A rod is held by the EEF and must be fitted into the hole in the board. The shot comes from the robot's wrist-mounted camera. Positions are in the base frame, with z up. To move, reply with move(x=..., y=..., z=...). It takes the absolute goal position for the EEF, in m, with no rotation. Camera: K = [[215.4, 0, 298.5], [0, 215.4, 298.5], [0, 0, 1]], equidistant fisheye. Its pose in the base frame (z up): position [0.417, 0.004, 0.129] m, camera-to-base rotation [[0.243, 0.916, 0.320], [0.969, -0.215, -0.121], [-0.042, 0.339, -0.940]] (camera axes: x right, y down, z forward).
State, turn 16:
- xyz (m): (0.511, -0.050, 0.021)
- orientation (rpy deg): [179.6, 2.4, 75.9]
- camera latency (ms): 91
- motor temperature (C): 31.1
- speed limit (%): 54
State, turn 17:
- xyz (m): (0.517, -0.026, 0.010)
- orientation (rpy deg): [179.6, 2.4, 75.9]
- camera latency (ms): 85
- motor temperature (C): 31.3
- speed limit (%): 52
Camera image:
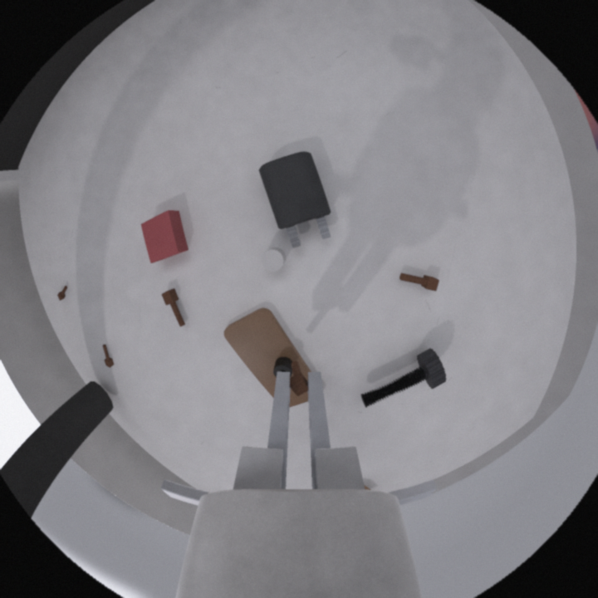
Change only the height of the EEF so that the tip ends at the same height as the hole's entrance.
move(x=0.517, y=-0.026, z=0.007)
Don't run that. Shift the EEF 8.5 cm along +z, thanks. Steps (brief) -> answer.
Now at (0.517, -0.026, 0.010)
Move by (0.000, 0.000, 0.085)
x: 0.517 + 0.000 = 0.517
y: -0.026 + 0.000 = -0.026
z: 0.010 + 0.085 = 0.095
So: move(x=0.517, y=-0.026, z=0.095)
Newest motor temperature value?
31.3 C
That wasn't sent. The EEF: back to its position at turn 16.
move(x=0.511, y=-0.050, z=0.021)
